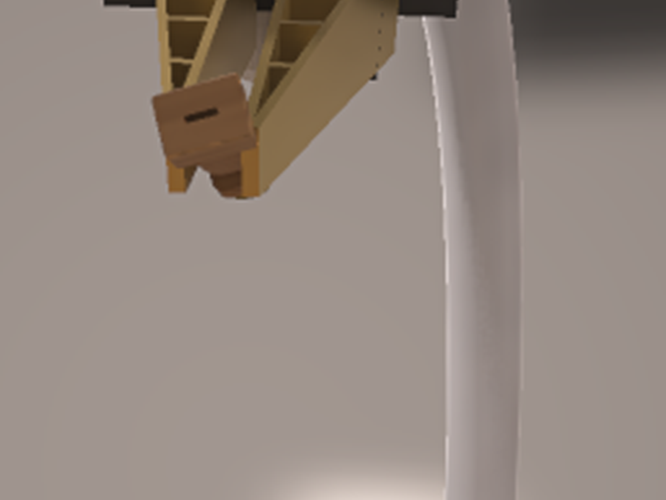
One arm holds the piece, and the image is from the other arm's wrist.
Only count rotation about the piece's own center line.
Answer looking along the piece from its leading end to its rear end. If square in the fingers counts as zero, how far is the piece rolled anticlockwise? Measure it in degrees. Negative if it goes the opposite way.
17
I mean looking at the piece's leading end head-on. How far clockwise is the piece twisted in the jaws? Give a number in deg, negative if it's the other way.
-17
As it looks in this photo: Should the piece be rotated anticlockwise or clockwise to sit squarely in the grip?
clockwise
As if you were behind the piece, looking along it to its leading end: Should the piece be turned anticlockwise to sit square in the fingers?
yes
